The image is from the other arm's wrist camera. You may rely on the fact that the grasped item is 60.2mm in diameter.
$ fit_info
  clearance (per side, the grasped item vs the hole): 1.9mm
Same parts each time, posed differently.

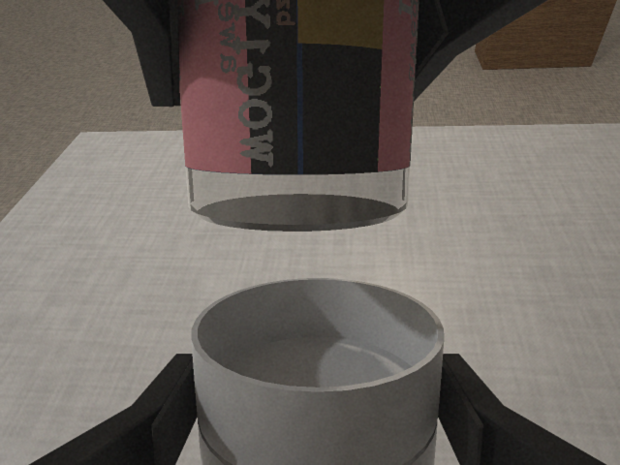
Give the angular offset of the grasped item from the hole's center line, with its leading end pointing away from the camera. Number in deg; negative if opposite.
+0.1

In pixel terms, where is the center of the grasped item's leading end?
(299, 208)

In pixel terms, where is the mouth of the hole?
(317, 319)

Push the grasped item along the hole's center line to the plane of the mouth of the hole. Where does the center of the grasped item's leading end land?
(300, 303)

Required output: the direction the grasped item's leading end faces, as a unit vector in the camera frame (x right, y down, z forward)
[0.00, 0.97, 0.24]

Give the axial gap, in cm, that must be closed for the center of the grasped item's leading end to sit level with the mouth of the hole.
2.89 cm

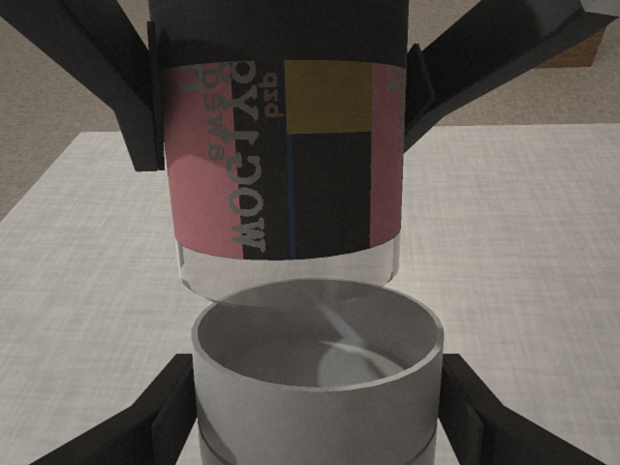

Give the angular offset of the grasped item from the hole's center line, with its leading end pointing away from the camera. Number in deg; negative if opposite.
+1.6

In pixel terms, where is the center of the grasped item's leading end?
(291, 267)

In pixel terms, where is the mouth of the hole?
(317, 319)

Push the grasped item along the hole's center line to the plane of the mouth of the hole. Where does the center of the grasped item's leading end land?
(291, 309)

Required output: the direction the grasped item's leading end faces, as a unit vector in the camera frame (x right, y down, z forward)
[0.02, 0.96, 0.27]

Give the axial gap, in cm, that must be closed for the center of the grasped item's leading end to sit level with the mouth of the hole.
1.26 cm

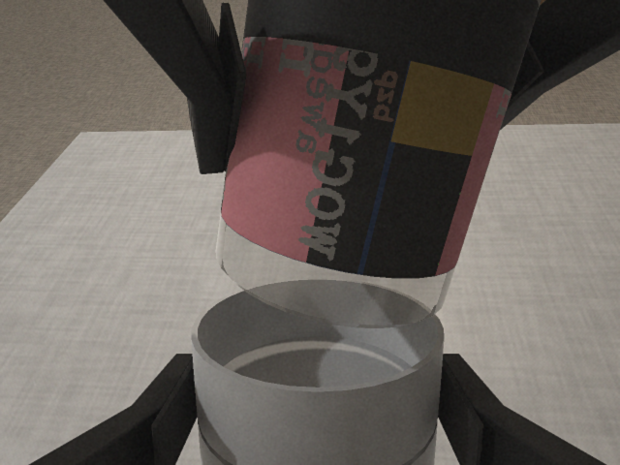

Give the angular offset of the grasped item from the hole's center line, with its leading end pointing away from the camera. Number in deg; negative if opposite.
+3.9

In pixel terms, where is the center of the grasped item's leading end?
(329, 271)

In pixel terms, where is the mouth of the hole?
(317, 319)

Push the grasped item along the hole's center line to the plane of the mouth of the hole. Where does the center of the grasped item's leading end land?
(329, 319)

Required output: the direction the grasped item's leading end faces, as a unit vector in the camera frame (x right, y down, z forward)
[-0.19, 0.93, 0.30]

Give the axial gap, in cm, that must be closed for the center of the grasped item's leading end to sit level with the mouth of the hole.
1.39 cm

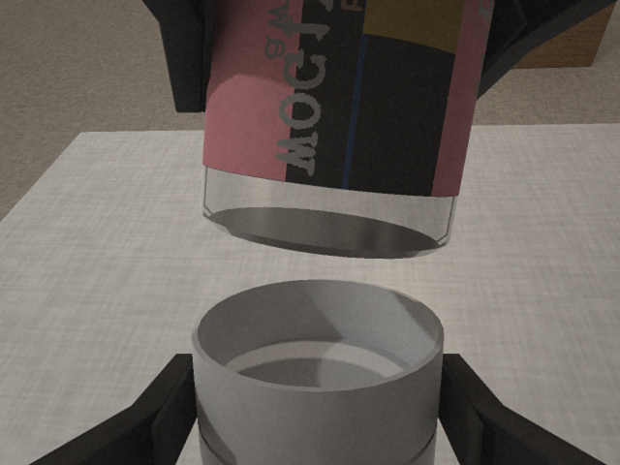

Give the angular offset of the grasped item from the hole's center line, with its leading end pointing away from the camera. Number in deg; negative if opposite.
-2.2

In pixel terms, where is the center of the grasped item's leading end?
(324, 227)

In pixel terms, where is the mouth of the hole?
(317, 319)

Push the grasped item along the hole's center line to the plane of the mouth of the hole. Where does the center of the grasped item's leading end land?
(323, 326)

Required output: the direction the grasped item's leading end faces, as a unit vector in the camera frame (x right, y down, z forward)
[-0.12, 0.97, 0.20]

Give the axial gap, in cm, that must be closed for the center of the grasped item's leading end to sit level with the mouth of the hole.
2.70 cm

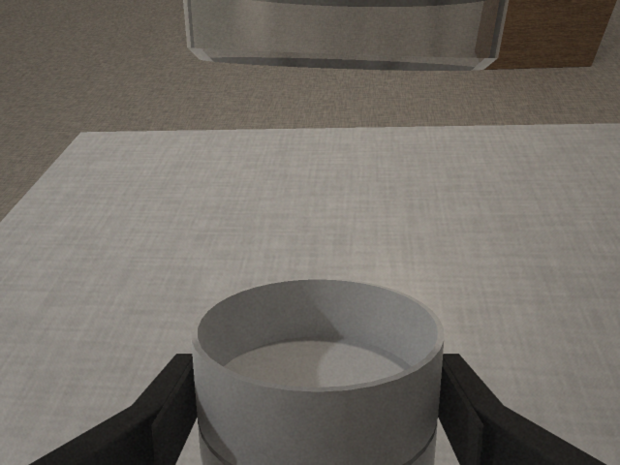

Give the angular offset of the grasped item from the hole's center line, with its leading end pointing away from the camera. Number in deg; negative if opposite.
+10.0

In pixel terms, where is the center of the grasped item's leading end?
(340, 62)

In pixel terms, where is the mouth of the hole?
(317, 319)

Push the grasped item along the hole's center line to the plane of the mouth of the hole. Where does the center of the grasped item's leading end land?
(336, 344)

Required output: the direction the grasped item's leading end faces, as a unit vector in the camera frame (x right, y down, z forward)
[-0.03, 0.91, 0.41]

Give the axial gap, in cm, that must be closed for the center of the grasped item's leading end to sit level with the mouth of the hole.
6.40 cm

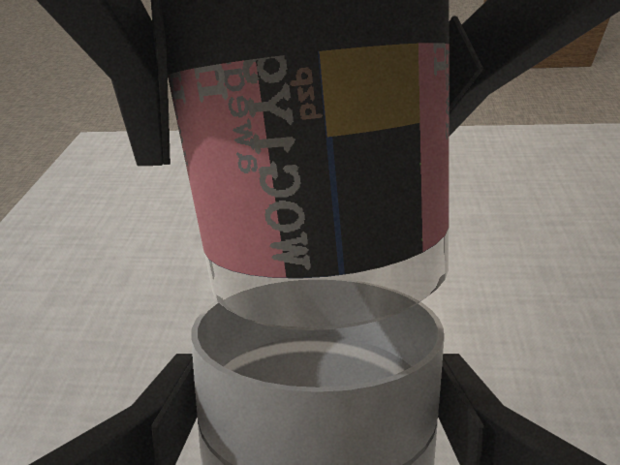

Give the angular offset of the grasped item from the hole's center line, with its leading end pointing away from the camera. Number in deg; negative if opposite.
+5.7

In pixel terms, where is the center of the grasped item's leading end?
(329, 271)

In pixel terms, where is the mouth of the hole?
(317, 319)

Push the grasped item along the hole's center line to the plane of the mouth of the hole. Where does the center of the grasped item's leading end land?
(328, 321)

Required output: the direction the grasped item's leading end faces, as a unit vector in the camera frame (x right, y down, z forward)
[0.10, 0.94, 0.33]

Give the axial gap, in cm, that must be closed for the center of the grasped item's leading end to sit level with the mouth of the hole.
1.44 cm

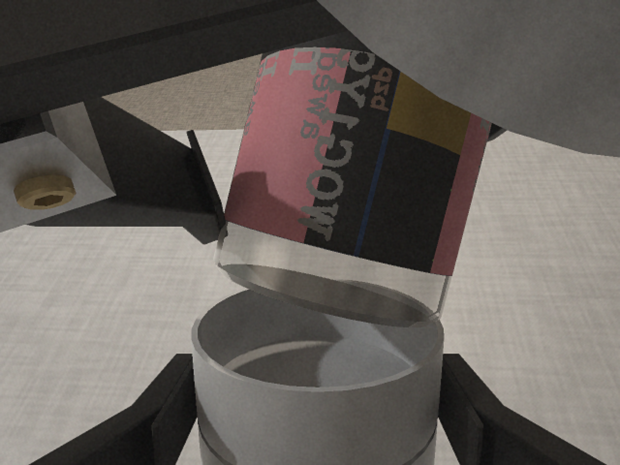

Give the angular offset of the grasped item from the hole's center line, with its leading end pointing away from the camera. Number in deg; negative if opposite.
-12.2

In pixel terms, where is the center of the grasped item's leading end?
(324, 291)

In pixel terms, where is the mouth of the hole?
(317, 319)

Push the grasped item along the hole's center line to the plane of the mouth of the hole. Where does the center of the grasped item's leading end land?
(324, 322)

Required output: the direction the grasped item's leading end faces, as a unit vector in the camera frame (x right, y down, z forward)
[-0.24, 0.97, 0.03]

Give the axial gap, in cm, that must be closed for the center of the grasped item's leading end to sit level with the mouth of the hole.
0.90 cm

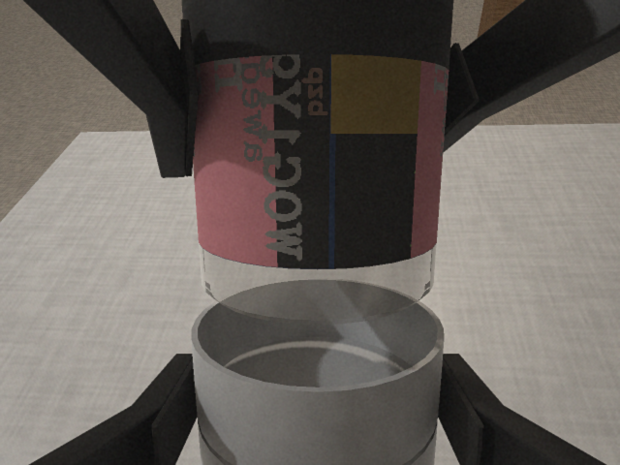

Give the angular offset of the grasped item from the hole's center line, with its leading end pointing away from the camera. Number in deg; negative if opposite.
0.0

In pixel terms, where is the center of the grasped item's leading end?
(317, 278)

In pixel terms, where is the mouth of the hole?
(317, 319)

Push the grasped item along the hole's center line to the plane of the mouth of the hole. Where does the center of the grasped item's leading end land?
(317, 319)

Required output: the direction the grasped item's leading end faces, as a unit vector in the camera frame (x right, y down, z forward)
[0.00, 0.97, 0.24]

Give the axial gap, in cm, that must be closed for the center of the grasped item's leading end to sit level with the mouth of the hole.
1.18 cm
